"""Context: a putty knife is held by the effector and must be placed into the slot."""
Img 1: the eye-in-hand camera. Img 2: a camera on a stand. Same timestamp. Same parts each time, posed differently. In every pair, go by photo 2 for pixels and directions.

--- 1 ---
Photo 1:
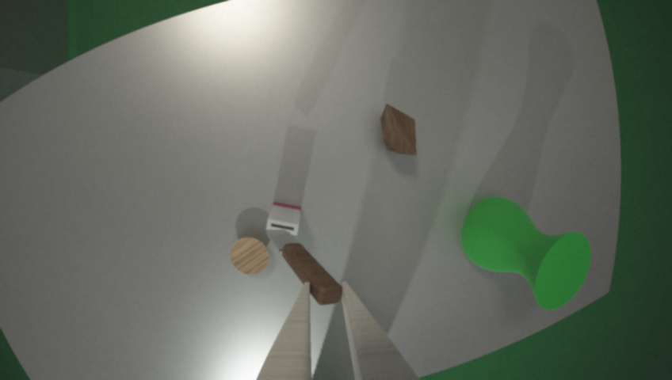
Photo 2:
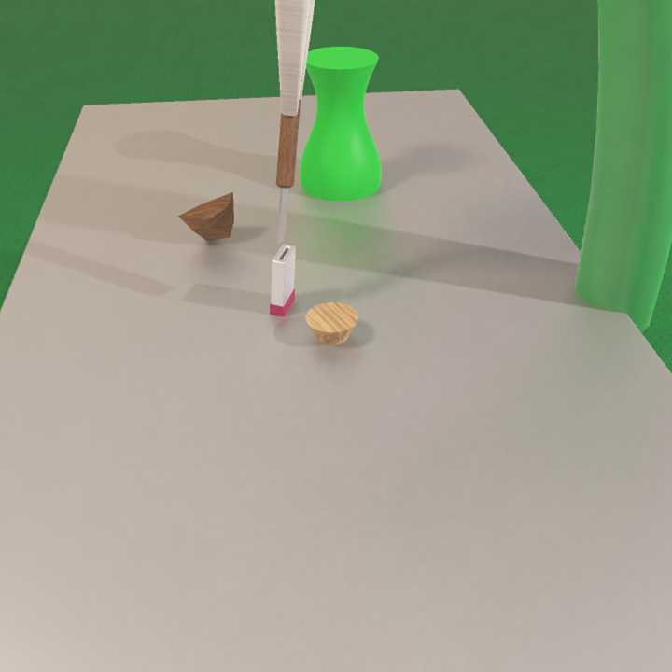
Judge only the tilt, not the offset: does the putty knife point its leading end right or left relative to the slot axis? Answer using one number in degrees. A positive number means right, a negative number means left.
-3

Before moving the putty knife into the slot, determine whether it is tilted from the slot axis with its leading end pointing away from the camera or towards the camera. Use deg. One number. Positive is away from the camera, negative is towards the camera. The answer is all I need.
-21
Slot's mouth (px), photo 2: (283, 253)
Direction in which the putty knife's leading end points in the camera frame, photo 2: [-0.09, 0.96, 0.26]

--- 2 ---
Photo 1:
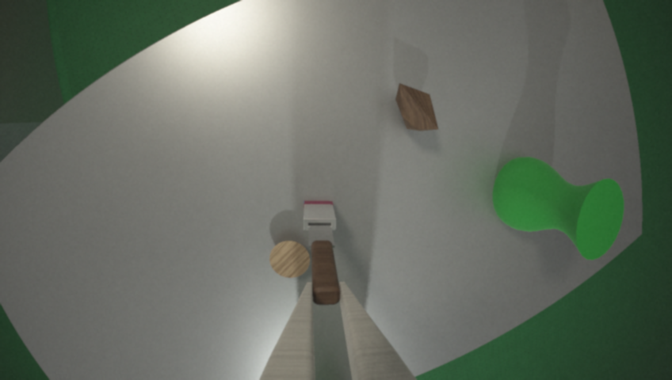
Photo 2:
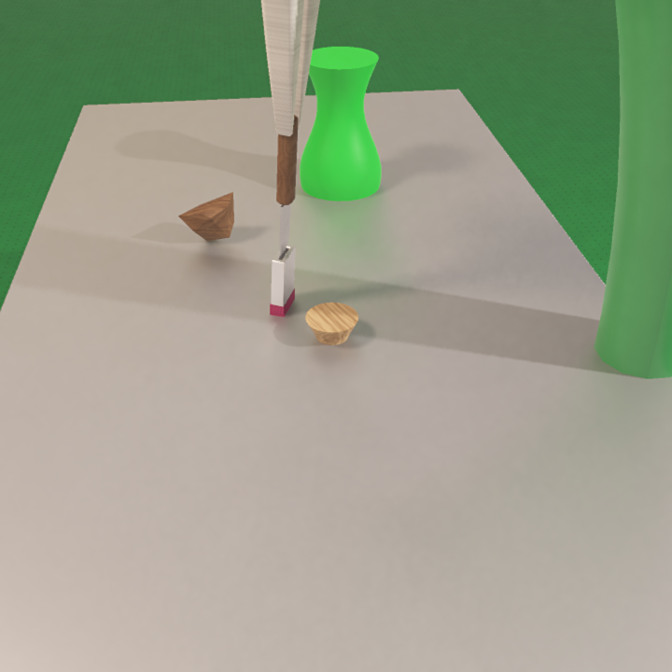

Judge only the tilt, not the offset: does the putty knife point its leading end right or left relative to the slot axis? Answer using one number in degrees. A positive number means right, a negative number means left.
0

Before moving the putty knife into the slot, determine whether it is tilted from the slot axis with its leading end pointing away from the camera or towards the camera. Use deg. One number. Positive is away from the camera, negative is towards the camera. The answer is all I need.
0
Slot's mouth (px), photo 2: (283, 253)
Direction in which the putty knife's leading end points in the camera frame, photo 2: [-0.07, 0.80, 0.60]

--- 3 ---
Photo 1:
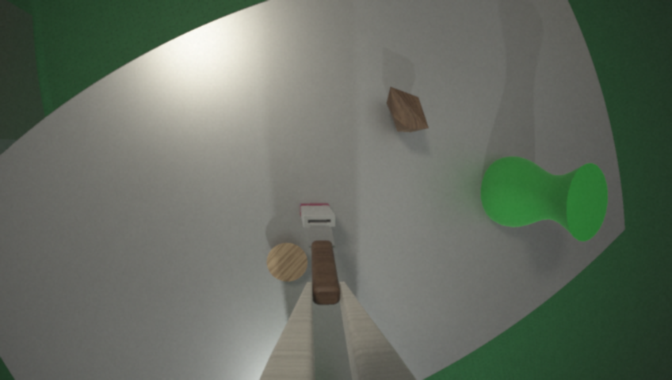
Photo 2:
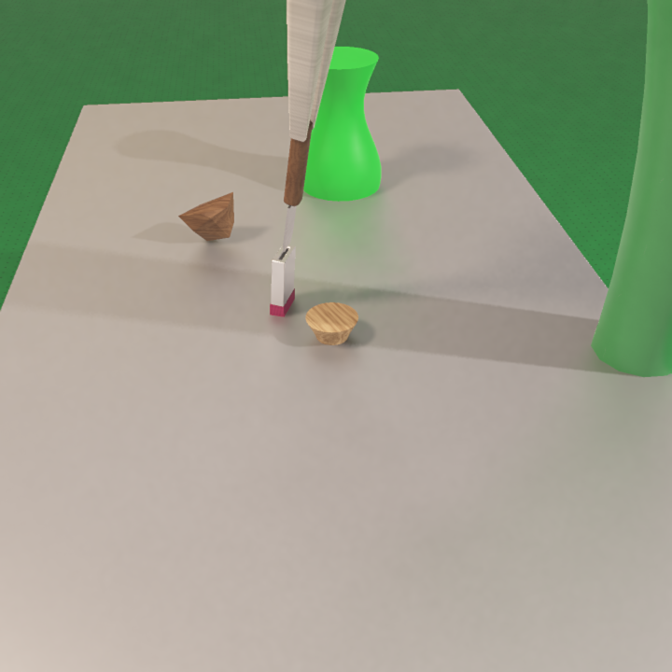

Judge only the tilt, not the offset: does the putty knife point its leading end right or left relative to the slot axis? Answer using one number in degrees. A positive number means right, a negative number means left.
-4

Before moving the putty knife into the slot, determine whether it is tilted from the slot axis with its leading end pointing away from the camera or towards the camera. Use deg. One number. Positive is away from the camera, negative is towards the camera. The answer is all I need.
6
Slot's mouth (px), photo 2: (283, 253)
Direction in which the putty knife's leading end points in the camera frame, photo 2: [-0.14, 0.73, 0.67]

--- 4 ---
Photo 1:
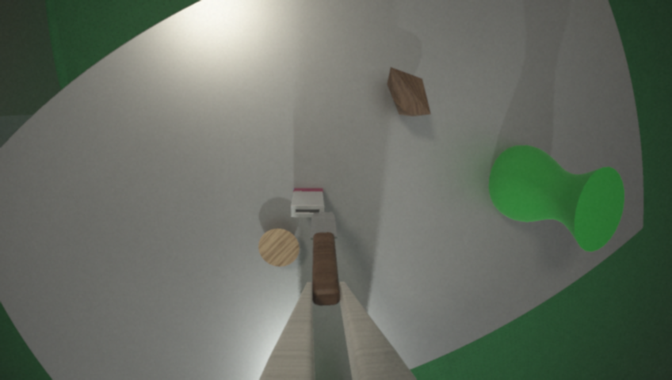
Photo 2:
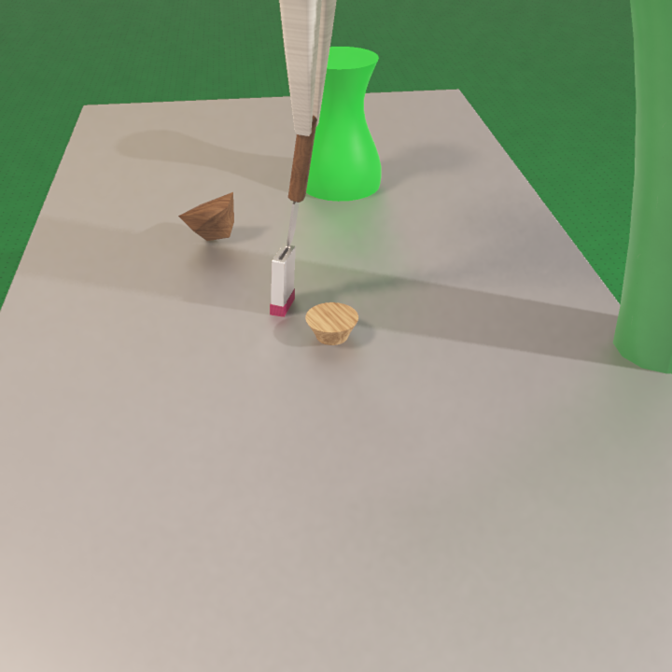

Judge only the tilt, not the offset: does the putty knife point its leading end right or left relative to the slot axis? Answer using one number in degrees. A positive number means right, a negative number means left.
-5

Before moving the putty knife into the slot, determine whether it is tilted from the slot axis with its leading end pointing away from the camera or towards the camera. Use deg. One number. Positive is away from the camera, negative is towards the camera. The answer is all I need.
3
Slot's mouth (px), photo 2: (283, 253)
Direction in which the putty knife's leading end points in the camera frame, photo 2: [-0.16, 0.76, 0.63]

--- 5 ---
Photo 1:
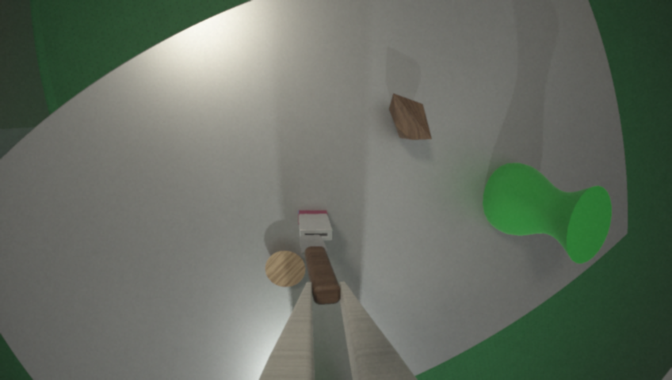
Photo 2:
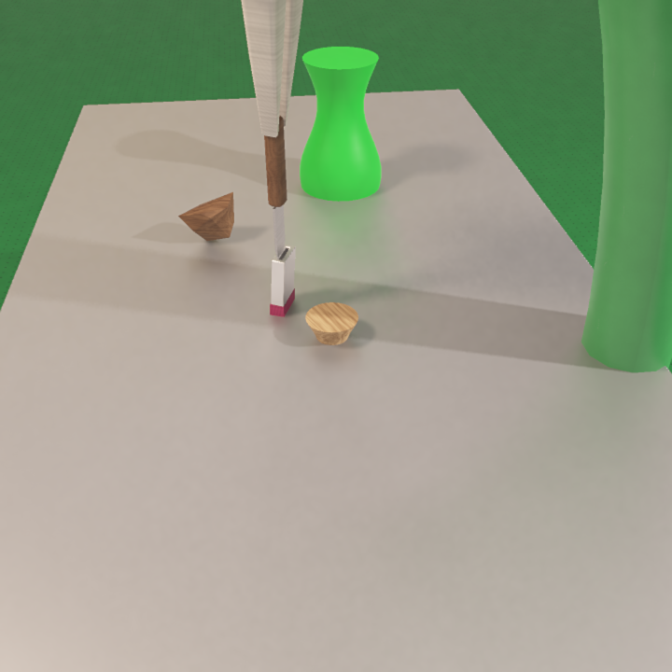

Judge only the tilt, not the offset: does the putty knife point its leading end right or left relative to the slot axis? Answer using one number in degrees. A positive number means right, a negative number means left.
4

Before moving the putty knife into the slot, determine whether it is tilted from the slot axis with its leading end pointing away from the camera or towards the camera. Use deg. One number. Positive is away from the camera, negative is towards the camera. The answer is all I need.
-3
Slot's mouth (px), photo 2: (283, 253)
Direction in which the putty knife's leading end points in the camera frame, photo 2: [0.01, 0.83, 0.56]

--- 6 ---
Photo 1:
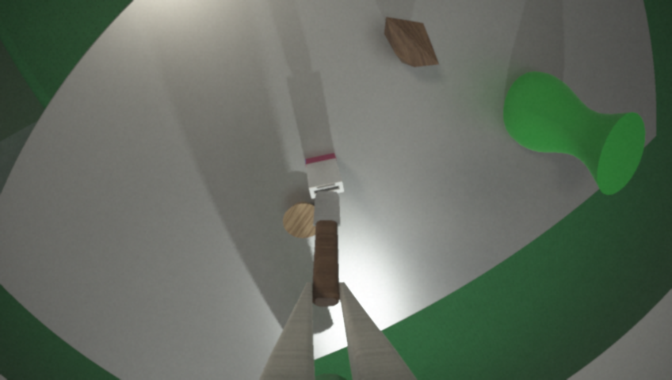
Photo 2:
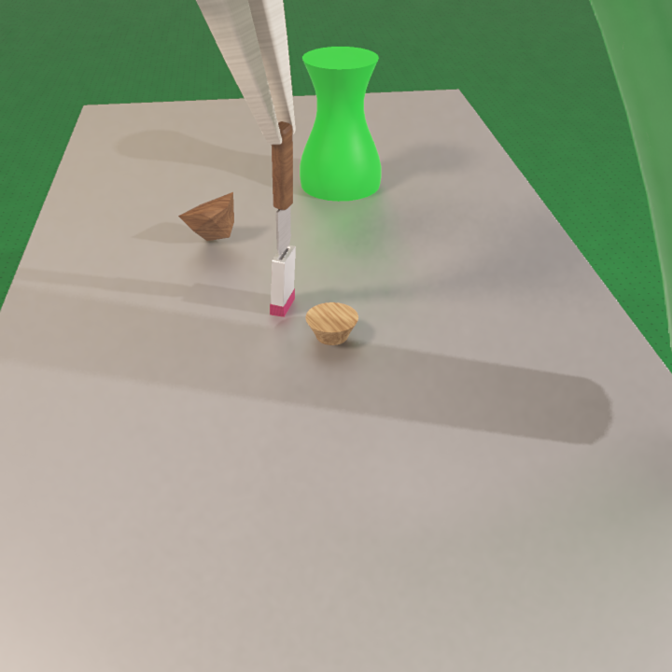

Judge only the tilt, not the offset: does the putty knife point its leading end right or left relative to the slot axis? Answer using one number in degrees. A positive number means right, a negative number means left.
2

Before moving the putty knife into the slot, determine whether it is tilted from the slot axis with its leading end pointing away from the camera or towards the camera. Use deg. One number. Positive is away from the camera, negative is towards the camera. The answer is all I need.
7
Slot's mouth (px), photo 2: (283, 253)
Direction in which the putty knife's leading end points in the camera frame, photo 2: [-0.03, 0.72, 0.69]
